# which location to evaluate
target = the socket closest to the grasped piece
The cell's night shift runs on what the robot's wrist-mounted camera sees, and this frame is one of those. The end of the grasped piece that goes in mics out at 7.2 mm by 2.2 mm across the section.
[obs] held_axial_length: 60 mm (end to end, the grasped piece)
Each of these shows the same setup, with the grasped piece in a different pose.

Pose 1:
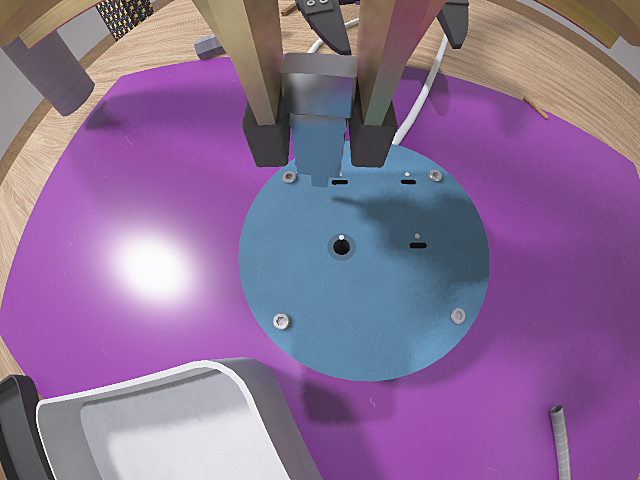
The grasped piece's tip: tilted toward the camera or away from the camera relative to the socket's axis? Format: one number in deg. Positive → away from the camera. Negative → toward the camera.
5

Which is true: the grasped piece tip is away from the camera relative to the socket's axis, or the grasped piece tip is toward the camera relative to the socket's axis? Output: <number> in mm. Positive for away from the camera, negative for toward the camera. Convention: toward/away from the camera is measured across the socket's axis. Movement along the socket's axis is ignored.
-6.1
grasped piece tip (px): (319, 184)

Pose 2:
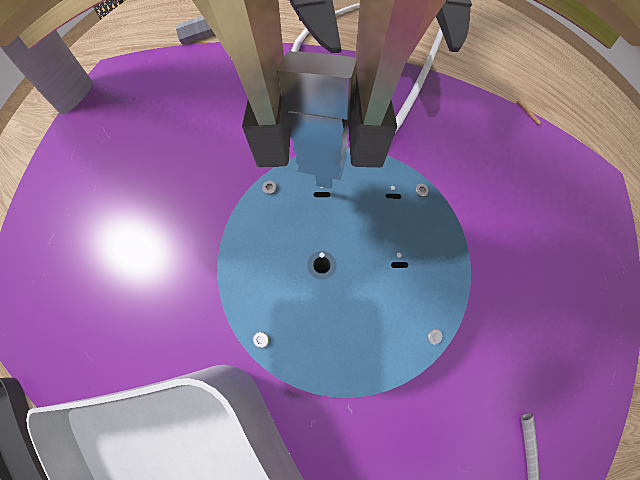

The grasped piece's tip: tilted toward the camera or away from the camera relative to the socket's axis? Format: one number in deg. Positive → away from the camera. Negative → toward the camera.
0

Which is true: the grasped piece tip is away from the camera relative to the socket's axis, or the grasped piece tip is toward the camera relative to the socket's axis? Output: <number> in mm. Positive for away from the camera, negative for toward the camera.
1.2
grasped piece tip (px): (323, 185)

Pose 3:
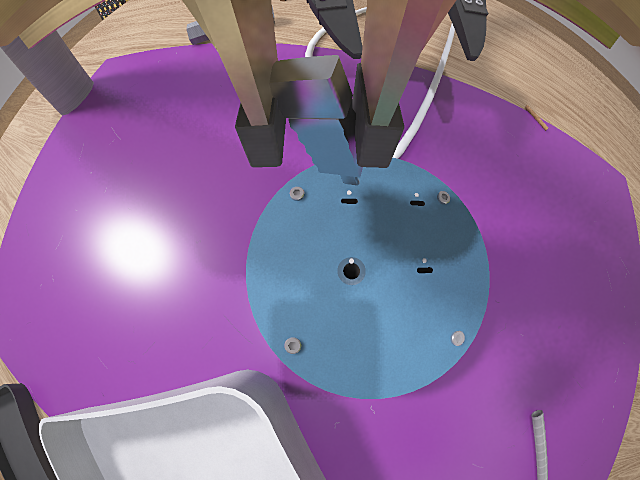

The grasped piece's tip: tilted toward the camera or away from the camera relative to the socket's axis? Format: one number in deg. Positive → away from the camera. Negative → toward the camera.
5

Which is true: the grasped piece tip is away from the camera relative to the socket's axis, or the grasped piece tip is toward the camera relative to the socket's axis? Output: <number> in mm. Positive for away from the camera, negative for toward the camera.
3.6
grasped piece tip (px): (351, 182)

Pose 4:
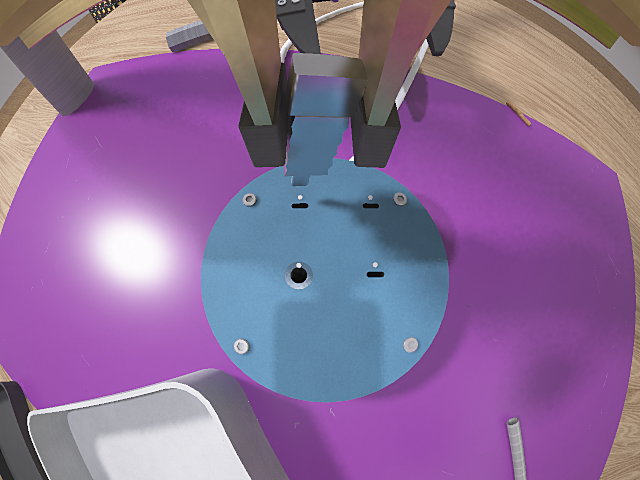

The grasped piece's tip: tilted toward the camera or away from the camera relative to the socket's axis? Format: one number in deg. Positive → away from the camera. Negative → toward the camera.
2

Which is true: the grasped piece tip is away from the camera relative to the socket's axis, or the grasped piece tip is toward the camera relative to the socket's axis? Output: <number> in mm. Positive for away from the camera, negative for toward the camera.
4.7
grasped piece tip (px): (299, 183)

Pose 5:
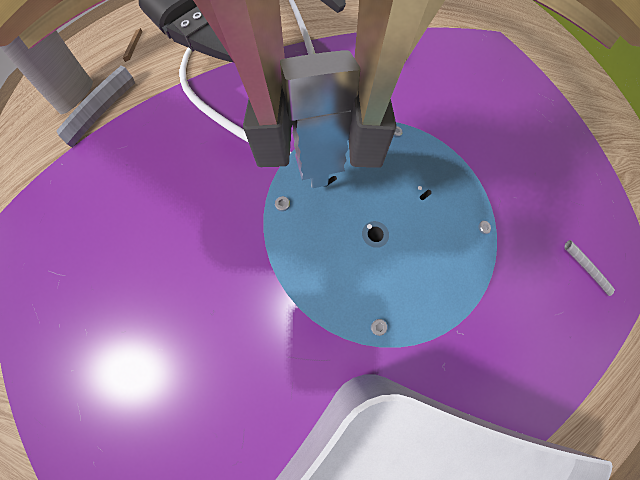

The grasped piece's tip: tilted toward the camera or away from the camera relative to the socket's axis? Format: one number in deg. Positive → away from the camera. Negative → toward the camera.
0

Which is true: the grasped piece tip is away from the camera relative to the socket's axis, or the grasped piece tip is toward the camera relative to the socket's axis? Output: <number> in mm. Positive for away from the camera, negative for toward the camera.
-5.4
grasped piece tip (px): (319, 184)

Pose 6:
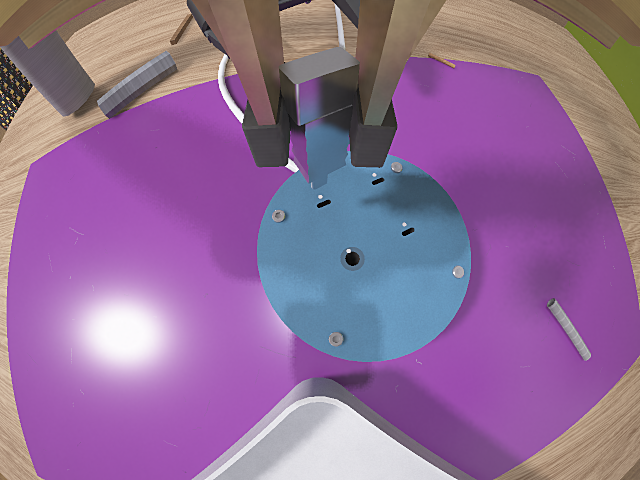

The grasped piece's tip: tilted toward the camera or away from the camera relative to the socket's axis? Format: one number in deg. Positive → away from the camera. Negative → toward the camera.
0

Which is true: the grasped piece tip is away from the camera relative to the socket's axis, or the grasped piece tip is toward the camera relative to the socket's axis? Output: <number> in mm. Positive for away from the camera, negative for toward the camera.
-2.6
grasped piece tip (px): (319, 184)

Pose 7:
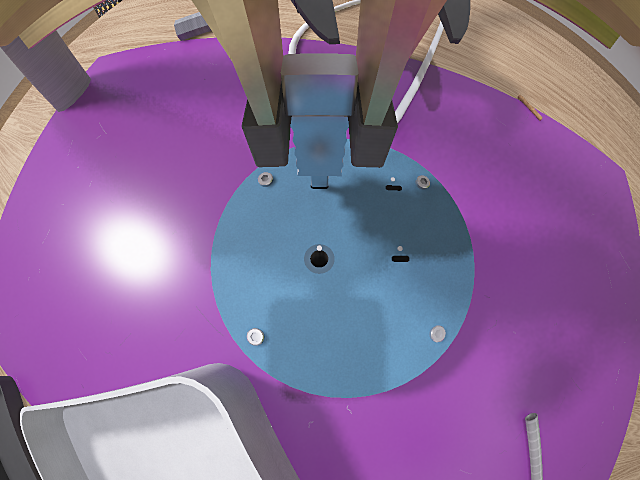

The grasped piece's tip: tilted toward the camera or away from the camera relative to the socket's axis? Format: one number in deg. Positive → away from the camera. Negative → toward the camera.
0

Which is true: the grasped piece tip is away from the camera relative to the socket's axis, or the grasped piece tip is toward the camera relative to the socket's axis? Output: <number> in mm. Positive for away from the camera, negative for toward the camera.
0.0
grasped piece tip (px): (319, 184)

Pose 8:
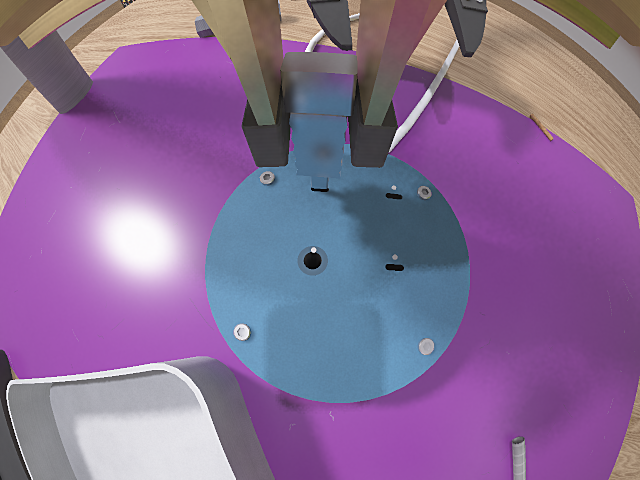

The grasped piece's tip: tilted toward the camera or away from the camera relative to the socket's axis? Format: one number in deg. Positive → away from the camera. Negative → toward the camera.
0

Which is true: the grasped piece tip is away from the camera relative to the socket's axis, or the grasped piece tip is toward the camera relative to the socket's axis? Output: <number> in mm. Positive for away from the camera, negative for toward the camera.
-0.1
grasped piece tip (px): (319, 186)
